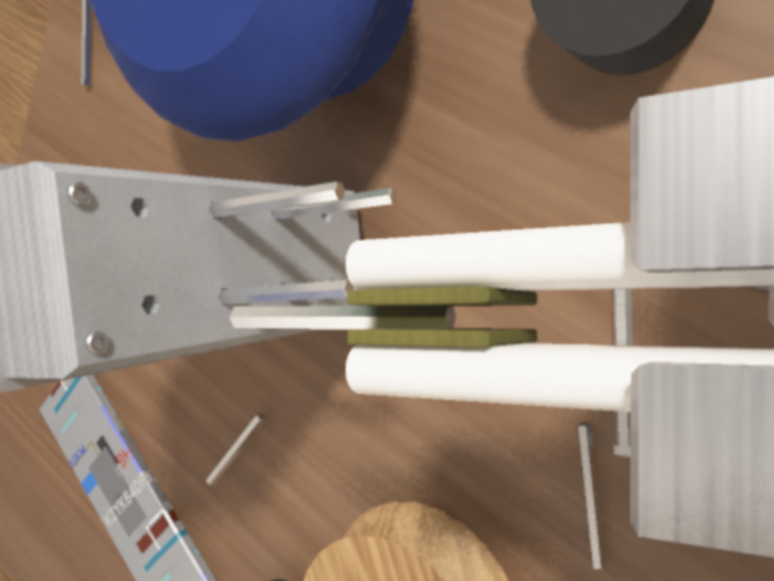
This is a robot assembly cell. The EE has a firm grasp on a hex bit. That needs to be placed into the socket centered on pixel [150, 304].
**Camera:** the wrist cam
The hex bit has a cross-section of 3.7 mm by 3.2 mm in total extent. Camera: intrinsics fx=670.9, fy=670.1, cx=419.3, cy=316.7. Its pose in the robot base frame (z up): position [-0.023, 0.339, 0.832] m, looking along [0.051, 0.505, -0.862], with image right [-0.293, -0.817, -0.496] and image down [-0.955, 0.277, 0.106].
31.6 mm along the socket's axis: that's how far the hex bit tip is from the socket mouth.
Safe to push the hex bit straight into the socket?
No. Roll the hex bit 6° counterclockwise, as seen from its tail end. Move the hex bit 3.0 mm up in the image and 8.9 mm away from the camera. Then guide it straight in.
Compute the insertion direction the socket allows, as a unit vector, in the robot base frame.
[0.25, 0.97, 0.00]
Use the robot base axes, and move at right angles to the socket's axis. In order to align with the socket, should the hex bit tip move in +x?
Yes
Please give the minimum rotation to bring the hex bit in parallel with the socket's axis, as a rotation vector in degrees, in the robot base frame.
[-1, 0, 2]
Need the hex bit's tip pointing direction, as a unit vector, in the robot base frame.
[0.28, 0.96, 0.01]
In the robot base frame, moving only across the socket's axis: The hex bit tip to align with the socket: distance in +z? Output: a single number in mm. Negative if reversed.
-9.1
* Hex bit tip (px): x=237, y=317
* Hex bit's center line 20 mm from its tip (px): x=340, y=317
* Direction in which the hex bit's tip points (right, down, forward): [-0.87, 0.00, 0.49]
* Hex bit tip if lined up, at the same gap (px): x=275, y=296
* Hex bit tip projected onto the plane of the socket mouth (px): x=110, y=322
